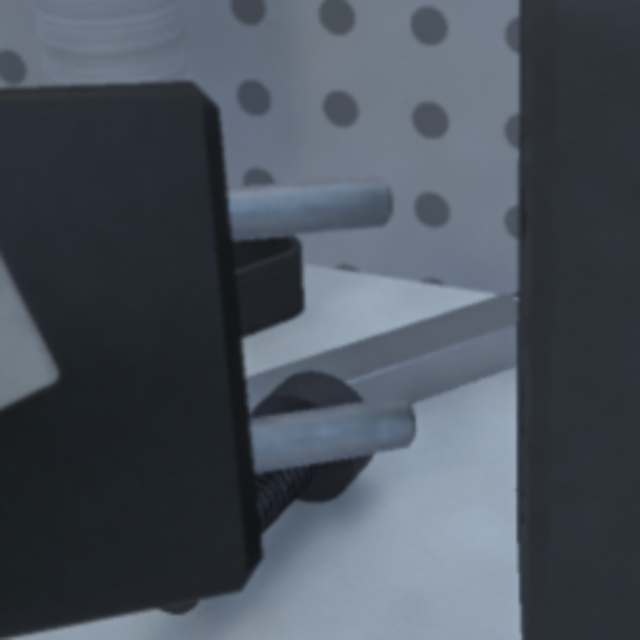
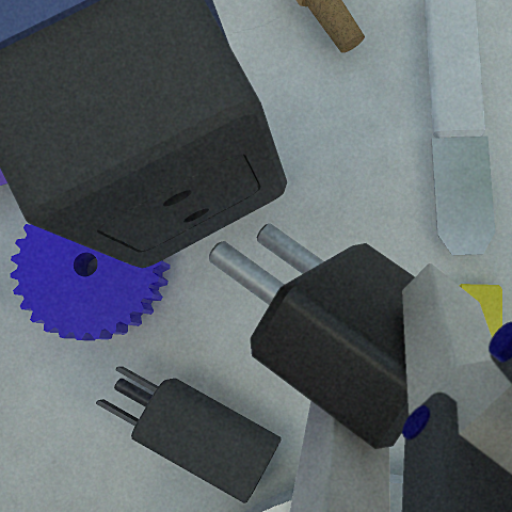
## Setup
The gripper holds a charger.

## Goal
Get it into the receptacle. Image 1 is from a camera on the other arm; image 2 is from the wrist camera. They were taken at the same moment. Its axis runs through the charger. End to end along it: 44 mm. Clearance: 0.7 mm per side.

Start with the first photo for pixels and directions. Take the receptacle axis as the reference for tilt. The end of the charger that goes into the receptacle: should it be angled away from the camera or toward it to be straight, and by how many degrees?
Toward the camera, 25.4°
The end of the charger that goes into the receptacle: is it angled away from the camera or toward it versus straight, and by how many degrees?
Away from the camera, 25.4°
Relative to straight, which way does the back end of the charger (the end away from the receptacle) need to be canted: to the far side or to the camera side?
Far side
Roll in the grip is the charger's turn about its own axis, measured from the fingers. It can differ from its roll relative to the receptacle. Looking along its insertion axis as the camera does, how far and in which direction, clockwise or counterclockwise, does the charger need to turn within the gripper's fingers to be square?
It needs to turn 2.5° clockwise in the fingers.
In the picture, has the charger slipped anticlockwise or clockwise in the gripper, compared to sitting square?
anticlockwise
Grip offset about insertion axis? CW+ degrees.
-2.5°
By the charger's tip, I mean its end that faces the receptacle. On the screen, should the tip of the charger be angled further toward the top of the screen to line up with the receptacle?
No
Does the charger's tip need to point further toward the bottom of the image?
Yes
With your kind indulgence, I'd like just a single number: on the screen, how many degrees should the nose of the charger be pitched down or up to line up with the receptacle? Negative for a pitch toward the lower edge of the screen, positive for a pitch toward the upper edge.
-5.9°
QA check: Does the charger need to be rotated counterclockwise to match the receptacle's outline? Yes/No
No
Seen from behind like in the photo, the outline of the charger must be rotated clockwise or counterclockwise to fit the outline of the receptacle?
clockwise
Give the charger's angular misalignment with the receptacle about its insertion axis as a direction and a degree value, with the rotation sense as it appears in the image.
anticlockwise 27.6 deg
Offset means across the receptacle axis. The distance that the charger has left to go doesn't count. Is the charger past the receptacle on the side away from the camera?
No
